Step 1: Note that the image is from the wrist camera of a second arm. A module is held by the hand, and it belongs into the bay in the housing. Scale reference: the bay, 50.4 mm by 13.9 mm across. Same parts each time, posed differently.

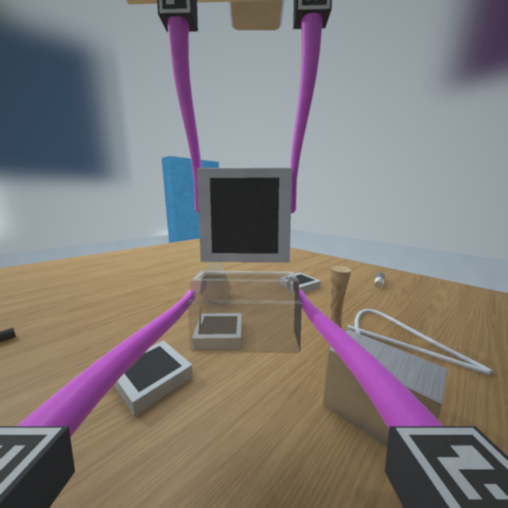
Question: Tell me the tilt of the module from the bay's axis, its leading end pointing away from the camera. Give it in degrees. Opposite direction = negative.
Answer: 0

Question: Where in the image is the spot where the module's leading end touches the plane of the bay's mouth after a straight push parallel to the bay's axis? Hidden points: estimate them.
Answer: (245, 275)

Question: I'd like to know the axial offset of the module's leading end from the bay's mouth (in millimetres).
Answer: 9 mm

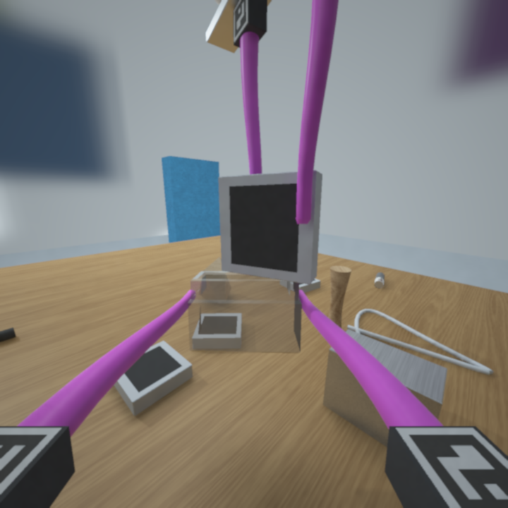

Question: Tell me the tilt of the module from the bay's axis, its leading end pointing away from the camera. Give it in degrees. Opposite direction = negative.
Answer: 4

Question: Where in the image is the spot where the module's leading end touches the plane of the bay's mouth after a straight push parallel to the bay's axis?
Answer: (266, 281)

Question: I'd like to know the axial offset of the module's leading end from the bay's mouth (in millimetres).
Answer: 4 mm

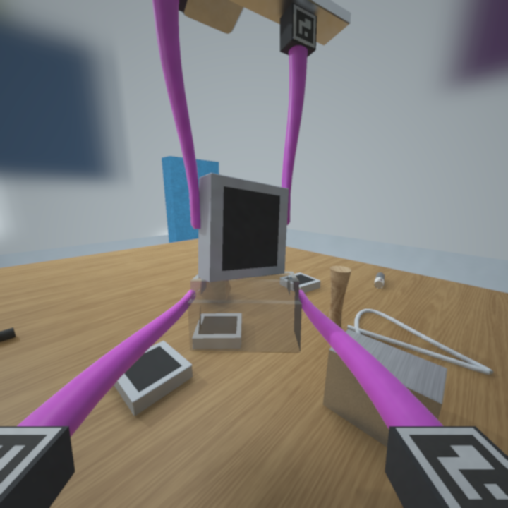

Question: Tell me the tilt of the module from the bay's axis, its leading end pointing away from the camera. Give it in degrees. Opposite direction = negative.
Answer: -3

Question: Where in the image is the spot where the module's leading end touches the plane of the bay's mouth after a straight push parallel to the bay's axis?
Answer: (244, 278)

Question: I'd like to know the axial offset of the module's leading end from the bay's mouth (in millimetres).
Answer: 2 mm

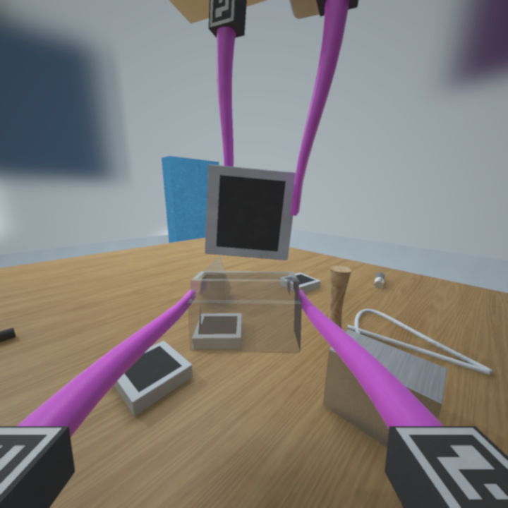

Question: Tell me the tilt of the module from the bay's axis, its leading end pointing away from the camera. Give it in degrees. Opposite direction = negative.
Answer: 4

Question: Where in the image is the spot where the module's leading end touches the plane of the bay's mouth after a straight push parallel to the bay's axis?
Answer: (246, 271)

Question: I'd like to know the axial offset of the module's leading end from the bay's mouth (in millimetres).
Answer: 11 mm

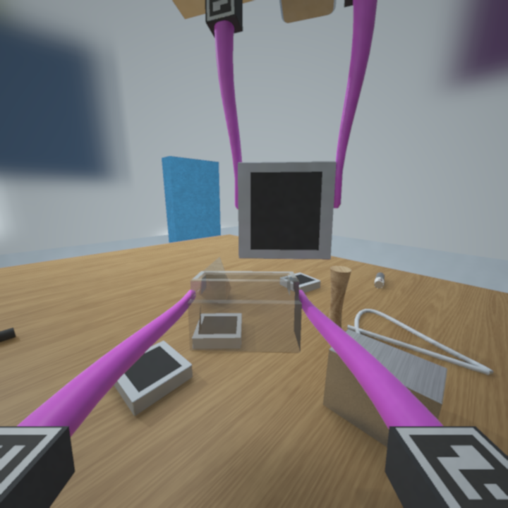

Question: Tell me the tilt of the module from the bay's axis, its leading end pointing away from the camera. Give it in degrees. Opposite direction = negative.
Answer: 0

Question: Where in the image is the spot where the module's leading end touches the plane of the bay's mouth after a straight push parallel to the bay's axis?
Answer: (282, 276)

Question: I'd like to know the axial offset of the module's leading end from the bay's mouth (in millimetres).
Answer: 11 mm

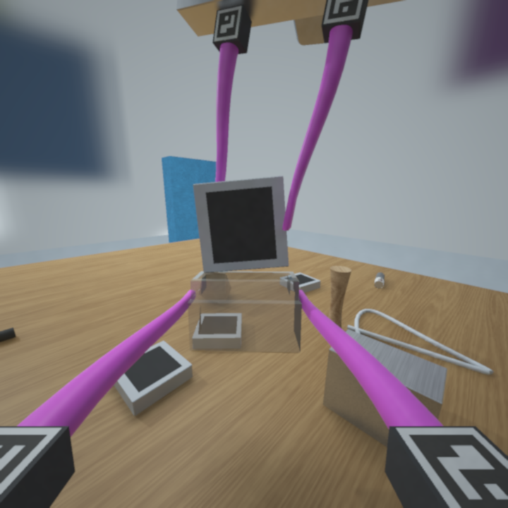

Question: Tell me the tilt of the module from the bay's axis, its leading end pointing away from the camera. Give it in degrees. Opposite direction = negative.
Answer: 0

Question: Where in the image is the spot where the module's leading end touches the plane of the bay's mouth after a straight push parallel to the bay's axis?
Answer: (246, 273)

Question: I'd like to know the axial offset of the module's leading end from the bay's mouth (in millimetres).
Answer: 4 mm
